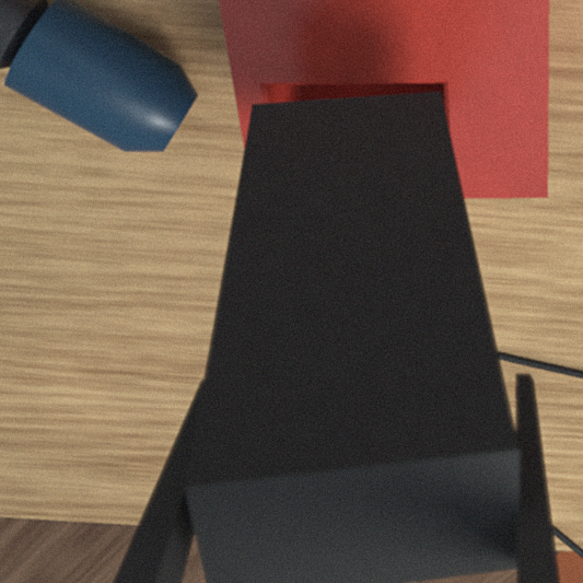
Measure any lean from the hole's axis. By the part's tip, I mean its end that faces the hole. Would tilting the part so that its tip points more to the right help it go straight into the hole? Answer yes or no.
yes
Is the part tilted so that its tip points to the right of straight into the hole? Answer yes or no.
no
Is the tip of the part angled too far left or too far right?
Too far left
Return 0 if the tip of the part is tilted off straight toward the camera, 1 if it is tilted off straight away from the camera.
1
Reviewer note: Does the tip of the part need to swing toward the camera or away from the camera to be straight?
The tip needs to swing 5° toward the camera.
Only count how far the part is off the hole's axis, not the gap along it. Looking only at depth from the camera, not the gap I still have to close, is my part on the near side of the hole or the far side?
It's on the near side.
